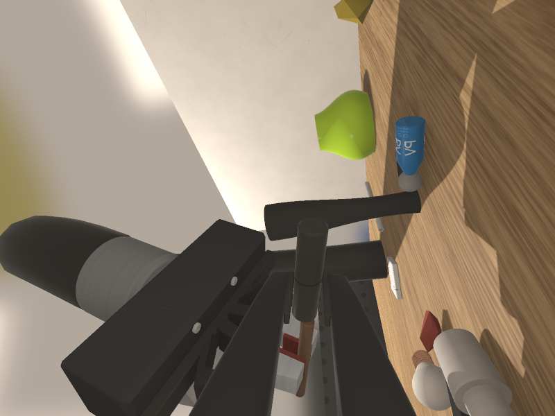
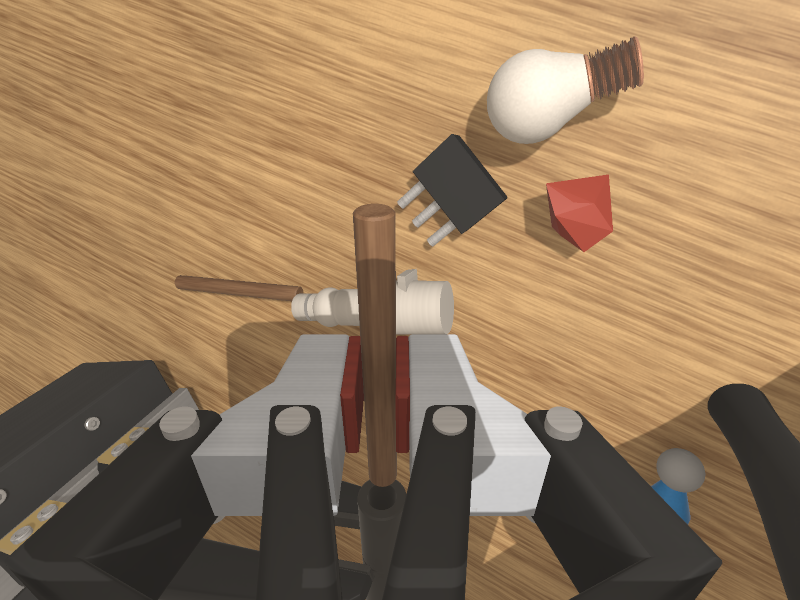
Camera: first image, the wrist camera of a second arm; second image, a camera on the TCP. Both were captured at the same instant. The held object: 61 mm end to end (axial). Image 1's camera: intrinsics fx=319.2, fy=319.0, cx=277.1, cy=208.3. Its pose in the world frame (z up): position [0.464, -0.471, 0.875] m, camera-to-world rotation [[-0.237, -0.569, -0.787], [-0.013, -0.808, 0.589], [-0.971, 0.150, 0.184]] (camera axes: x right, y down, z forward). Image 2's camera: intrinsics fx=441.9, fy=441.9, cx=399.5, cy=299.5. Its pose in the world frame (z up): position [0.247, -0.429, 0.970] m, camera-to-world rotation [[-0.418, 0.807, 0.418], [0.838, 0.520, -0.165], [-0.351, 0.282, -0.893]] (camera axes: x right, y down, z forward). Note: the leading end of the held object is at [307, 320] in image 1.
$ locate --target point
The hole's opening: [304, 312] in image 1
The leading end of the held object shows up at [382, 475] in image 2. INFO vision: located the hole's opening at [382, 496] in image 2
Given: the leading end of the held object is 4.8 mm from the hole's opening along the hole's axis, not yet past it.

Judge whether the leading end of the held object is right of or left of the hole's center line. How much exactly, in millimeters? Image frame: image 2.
0 mm

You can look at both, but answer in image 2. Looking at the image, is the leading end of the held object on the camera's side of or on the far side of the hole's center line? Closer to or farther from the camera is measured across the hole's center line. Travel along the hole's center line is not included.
far side
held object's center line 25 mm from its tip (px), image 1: [304, 353]
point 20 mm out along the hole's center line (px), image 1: [301, 339]
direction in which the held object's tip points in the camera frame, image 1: [0.02, -0.83, -0.55]
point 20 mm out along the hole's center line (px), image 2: [379, 435]
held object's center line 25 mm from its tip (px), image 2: [380, 392]
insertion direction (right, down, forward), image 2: [0.00, 0.84, 0.54]
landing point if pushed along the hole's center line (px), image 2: [383, 488]
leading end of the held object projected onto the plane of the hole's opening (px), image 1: [308, 313]
